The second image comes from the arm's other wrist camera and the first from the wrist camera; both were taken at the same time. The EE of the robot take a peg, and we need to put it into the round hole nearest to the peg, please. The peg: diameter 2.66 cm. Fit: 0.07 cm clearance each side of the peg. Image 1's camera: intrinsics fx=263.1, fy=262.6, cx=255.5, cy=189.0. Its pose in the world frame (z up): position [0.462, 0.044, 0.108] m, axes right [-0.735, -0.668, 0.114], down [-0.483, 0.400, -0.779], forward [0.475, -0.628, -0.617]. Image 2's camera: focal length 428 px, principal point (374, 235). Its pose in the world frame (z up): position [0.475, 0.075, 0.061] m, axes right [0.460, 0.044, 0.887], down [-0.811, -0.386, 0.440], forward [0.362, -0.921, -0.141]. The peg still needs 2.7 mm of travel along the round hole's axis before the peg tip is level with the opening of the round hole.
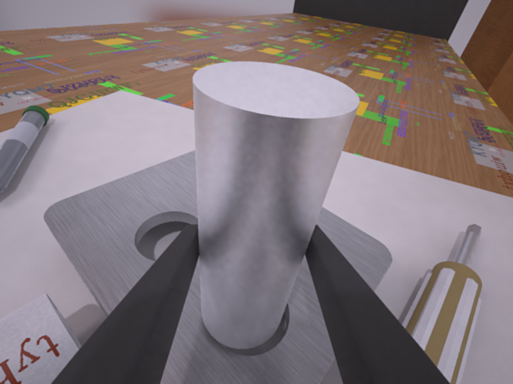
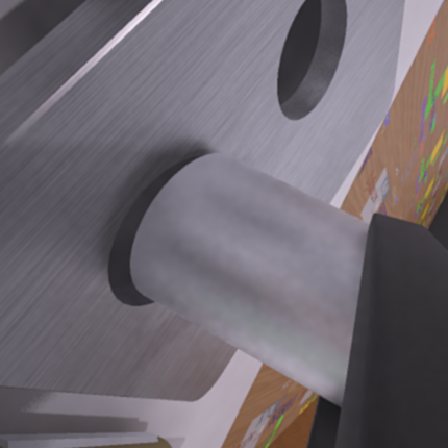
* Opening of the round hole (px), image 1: (248, 309)
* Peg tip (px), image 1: (242, 305)
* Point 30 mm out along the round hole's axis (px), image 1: (259, 254)
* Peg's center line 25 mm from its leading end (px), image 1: (249, 258)
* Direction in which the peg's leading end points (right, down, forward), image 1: [-0.11, 0.78, 0.62]
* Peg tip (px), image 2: (195, 226)
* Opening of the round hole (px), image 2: (178, 232)
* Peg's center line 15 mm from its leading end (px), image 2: (271, 267)
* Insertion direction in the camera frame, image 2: [-0.89, -0.44, 0.14]
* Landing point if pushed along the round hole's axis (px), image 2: (182, 219)
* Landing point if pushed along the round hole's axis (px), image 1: (241, 309)
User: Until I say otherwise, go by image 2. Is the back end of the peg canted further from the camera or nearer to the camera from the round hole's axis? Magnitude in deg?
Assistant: 0°
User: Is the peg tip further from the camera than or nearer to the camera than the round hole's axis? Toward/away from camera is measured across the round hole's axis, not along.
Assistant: Nearer
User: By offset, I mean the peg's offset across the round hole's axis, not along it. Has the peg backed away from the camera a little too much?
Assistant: No
